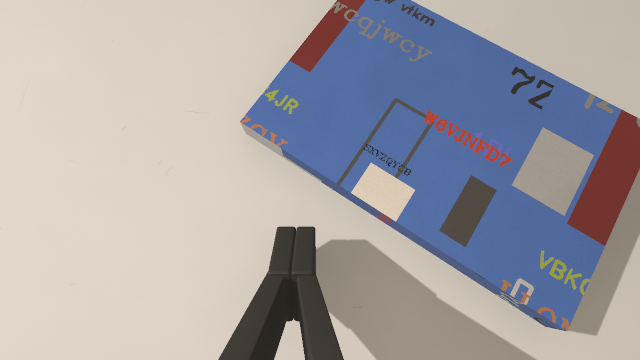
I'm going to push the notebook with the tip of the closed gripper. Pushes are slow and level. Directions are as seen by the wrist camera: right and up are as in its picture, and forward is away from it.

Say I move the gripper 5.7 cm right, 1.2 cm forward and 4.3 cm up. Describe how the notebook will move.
It slides along with almost no turn.

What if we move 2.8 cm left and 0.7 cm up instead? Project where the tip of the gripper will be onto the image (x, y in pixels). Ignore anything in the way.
[225, 232]
